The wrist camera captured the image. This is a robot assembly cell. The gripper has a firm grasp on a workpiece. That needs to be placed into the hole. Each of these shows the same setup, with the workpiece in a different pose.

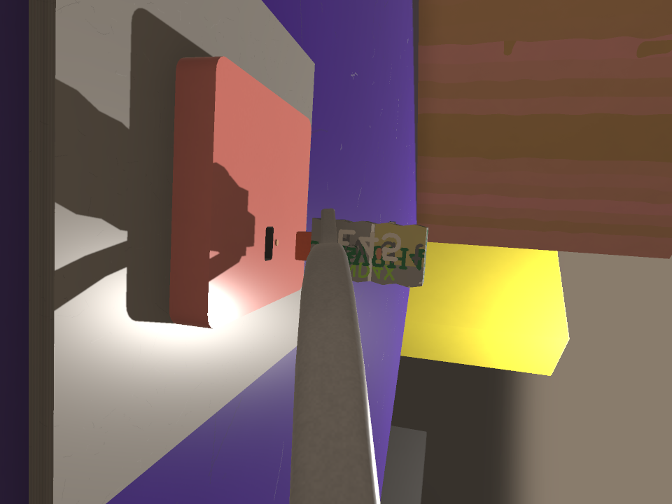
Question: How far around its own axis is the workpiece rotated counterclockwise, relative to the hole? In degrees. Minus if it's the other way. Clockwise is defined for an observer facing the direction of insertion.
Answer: 0.0
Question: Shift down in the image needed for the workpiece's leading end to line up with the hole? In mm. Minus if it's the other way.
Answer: 0.1
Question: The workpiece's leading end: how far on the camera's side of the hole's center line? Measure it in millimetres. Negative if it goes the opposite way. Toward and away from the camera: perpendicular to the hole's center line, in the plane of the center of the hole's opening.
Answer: -0.1
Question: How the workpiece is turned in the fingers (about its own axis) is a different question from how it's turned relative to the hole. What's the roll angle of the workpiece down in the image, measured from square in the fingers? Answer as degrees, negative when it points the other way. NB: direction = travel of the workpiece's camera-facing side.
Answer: -23.8
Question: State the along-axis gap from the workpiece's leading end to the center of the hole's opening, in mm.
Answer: 9.3 mm

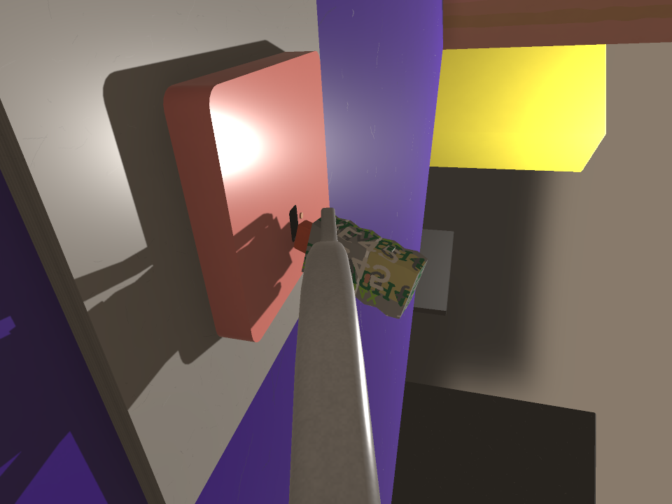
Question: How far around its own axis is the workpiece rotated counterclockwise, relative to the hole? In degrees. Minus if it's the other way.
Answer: -1.6
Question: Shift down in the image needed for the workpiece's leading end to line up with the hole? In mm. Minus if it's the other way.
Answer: -2.9
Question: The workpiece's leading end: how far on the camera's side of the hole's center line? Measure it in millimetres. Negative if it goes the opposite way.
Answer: -0.6
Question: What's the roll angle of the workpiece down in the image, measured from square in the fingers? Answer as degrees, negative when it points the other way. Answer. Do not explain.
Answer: -1.7
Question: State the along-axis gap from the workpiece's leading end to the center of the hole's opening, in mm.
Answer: 1.7 mm

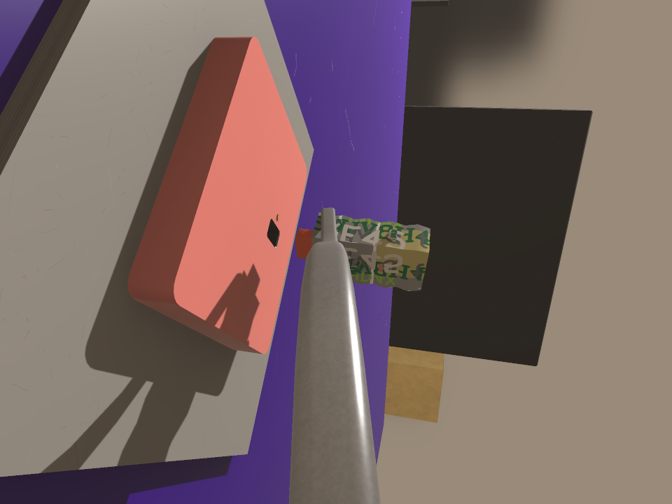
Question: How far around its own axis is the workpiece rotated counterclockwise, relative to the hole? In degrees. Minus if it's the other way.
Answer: -22.3
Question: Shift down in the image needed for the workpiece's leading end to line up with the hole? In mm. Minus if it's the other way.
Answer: -2.2
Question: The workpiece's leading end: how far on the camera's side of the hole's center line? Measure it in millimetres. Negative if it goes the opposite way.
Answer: 4.1
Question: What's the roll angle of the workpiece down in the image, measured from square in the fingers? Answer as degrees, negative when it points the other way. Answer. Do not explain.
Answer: 17.3
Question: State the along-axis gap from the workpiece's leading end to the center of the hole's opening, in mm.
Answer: 9.3 mm

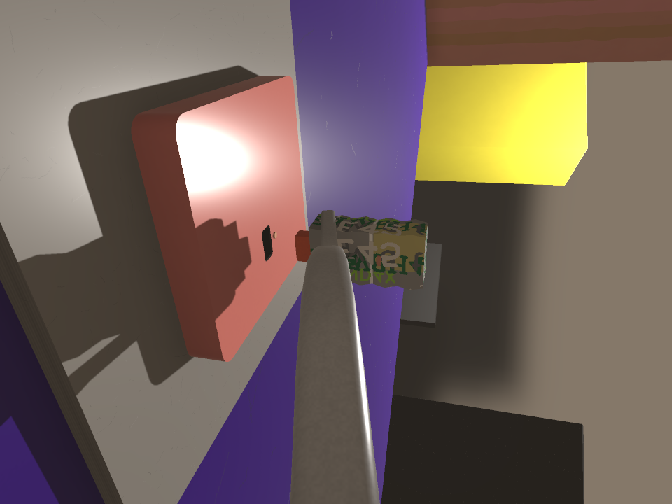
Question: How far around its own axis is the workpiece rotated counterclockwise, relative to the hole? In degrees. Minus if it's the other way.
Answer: 0.0
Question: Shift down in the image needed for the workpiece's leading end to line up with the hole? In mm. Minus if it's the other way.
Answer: 0.0
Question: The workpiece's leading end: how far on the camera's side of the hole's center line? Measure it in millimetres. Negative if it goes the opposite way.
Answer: 0.0
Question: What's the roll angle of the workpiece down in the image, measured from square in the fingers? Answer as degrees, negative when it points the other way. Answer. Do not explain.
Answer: 0.0
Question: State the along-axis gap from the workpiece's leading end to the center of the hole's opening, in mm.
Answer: 9.9 mm
